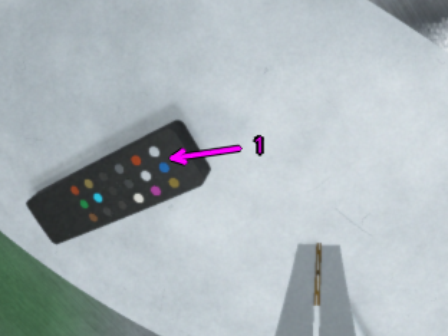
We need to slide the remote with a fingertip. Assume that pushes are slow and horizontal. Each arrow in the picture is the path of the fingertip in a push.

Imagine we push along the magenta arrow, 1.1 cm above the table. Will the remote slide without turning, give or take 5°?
Yes.
